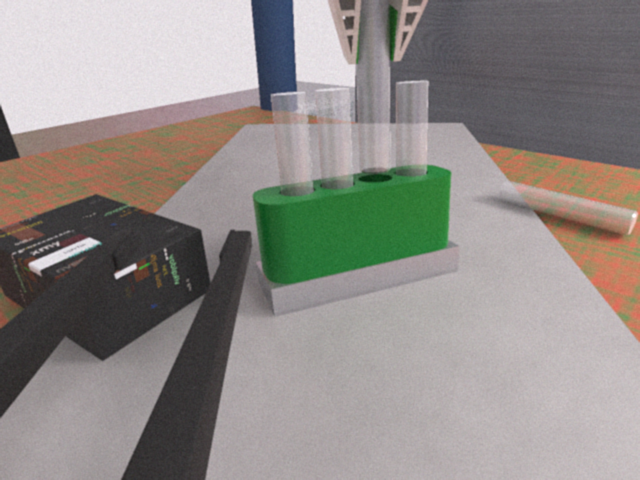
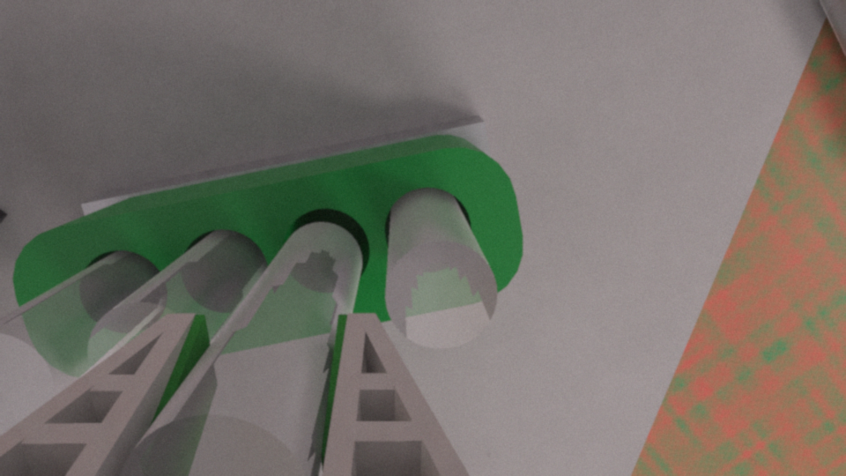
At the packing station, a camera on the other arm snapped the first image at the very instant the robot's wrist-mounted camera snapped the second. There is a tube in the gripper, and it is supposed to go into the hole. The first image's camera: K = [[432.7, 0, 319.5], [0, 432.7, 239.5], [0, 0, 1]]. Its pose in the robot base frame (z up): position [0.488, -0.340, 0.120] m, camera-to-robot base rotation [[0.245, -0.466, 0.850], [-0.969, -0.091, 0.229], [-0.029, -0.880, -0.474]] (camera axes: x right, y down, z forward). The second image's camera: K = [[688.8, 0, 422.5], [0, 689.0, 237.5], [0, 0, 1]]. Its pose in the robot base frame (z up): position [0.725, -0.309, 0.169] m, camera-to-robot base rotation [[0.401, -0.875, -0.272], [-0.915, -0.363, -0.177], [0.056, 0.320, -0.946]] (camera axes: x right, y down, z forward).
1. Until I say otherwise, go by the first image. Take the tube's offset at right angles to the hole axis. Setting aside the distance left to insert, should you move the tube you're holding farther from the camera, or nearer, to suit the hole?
Farther
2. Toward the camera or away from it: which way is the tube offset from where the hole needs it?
Toward
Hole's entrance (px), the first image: (375, 178)
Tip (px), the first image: (375, 170)
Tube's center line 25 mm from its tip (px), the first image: (373, 115)
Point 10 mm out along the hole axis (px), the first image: (374, 157)
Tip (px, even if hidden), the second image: (322, 259)
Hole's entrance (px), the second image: (326, 251)
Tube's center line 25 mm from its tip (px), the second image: (304, 301)
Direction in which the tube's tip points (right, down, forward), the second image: [-0.03, -0.21, 0.98]
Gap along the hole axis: 4 mm
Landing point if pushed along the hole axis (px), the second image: (325, 254)
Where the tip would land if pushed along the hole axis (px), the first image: (375, 178)
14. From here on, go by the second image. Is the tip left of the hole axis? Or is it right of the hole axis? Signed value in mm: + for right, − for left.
0
